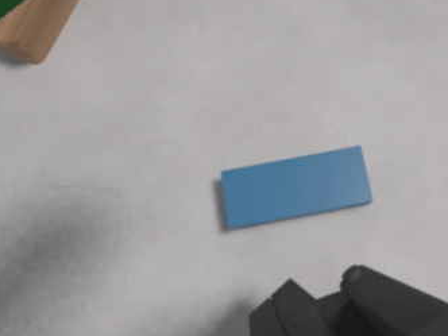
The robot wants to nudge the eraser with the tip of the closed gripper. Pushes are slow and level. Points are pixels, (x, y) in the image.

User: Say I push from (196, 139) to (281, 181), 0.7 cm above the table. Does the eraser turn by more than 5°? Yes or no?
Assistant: Yes
